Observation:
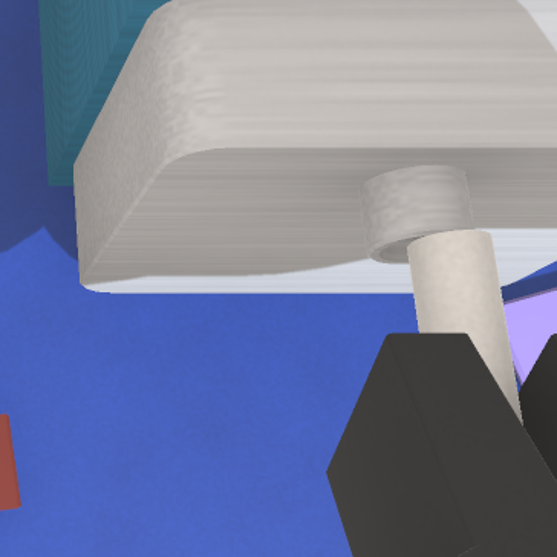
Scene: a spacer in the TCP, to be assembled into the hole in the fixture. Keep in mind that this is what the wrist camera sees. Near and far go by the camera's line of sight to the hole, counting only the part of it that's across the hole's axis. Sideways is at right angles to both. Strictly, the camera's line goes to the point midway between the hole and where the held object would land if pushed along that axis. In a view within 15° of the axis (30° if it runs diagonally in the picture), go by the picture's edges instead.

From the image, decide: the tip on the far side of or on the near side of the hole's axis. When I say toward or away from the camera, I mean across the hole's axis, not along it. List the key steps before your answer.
Tip at [449, 242], hole at [420, 249]
Gap along the axis ≈ 0.8 mm
Pushed straight in, it lands at [447, 235]
Its miss has a component of 10.1 px to the near side
Scale that way ≈ 2.56 px/mm
Offset = 10.1 / 2.56 = 3.9 mm
Final answer: Near side

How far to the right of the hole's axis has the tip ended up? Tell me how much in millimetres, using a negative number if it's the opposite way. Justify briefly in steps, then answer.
Tip at [449, 242], hole at [420, 249]
Gap along the axis ≈ 0.8 mm
Pushed straight in, it lands at [447, 235]
Its miss has a component of 29.1 px right
Scale that way ≈ 9.99 px/mm
Offset = 29.1 / 9.99 = 2.9 mm
Final answer: 2.9
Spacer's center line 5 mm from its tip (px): [455, 285]
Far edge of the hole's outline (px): [422, 260]
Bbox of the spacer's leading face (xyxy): [407, 229, 491, 254]
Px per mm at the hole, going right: 9.8
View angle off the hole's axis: 73 degrees
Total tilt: 0 degrees
